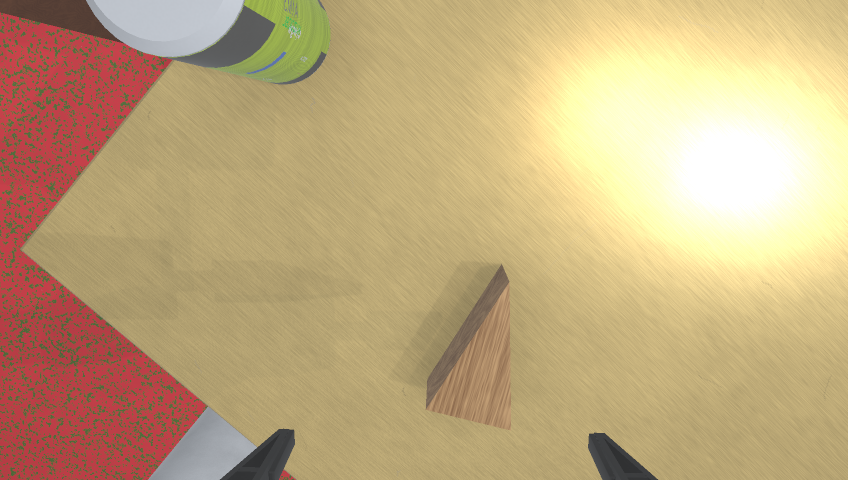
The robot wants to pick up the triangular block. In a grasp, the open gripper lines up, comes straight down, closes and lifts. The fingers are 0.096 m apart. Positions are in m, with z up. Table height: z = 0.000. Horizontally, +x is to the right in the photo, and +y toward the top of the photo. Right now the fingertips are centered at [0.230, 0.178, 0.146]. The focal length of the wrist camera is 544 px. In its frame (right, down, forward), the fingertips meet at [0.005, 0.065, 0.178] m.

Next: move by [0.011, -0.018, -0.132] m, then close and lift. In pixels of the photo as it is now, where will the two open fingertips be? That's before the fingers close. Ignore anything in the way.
[376, 335] and [544, 336]

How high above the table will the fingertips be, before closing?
0.013 m

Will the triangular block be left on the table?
No.

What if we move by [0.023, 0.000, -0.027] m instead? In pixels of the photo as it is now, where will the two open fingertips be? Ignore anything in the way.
[374, 397] and [632, 400]

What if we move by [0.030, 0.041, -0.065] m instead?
[398, 266] and [624, 267]

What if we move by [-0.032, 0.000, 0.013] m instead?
[179, 457] and [491, 462]

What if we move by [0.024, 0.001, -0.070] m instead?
[387, 348] and [601, 350]

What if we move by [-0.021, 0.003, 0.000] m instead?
[232, 426] and [524, 429]

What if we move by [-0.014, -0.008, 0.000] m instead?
[255, 457] and [545, 461]
